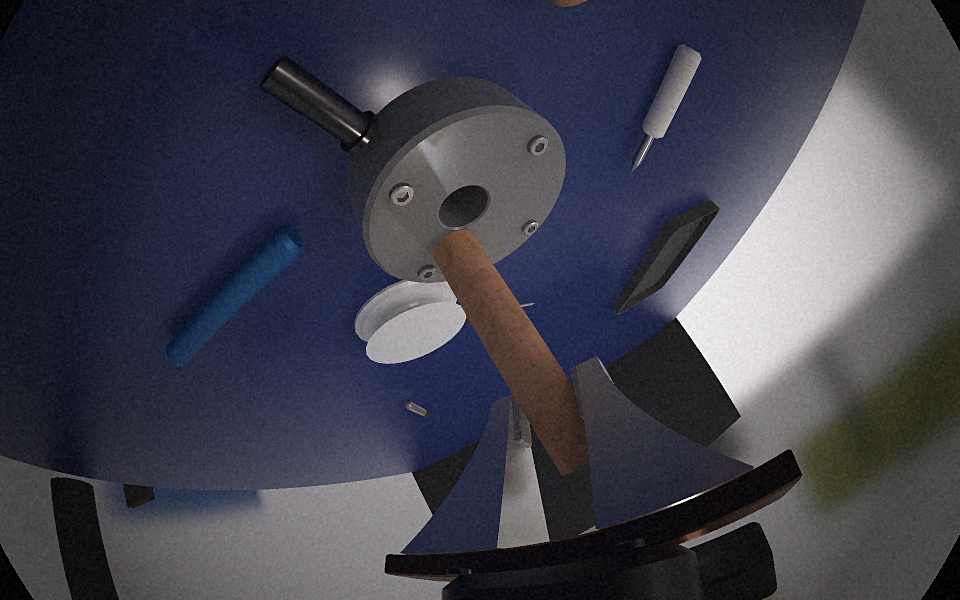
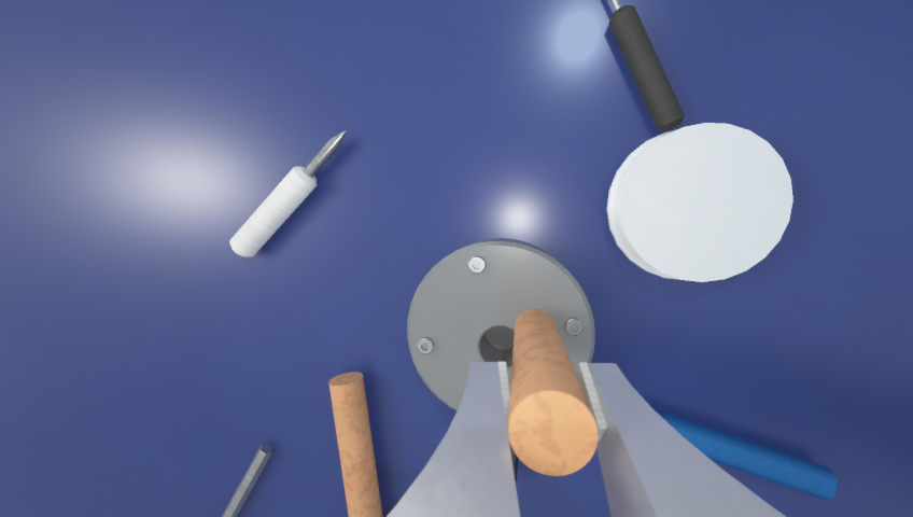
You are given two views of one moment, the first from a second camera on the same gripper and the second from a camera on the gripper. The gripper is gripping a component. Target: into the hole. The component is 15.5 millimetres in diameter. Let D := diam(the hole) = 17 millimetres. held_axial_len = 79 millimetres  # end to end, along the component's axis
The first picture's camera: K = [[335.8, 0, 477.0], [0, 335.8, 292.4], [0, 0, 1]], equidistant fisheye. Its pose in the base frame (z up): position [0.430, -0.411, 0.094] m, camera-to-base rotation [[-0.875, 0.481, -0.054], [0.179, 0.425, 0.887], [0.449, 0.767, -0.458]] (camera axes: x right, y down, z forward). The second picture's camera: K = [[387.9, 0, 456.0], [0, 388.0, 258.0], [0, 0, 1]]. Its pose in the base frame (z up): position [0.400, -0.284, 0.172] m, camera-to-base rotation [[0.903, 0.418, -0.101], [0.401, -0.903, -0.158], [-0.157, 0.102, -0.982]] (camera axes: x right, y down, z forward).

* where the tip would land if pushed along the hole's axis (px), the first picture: (451, 243)

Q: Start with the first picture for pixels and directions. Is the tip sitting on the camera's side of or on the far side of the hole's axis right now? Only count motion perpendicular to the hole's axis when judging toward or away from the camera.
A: far side

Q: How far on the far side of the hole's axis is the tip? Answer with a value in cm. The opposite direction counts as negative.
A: 1.2
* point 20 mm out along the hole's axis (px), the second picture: (498, 367)
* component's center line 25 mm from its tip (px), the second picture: (538, 347)
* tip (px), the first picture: (453, 246)
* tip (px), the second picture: (535, 329)

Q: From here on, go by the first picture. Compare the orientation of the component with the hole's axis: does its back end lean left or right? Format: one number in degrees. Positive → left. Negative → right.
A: -1
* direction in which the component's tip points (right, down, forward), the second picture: [0.16, -0.06, 0.99]
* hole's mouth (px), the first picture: (464, 208)
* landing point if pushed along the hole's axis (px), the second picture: (535, 328)
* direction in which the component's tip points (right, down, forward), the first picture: [-0.48, -0.77, 0.42]

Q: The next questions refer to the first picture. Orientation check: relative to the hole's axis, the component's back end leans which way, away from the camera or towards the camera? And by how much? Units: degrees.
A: 2° away

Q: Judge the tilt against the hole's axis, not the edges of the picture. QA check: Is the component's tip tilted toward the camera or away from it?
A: The tip is tilted 2° toward the camera.
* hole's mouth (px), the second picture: (500, 348)
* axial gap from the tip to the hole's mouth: 0.1 cm
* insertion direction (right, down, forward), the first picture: [-0.45, -0.77, 0.46]
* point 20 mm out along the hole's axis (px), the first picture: (495, 253)

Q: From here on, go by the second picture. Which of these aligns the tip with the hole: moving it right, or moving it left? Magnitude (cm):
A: 1.3 cm left

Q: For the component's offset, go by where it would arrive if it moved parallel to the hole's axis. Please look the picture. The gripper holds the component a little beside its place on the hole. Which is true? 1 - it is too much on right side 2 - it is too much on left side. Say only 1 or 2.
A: 1

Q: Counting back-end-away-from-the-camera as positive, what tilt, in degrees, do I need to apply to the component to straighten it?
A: 3 degrees

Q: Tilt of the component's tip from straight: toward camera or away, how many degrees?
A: Away, 3°
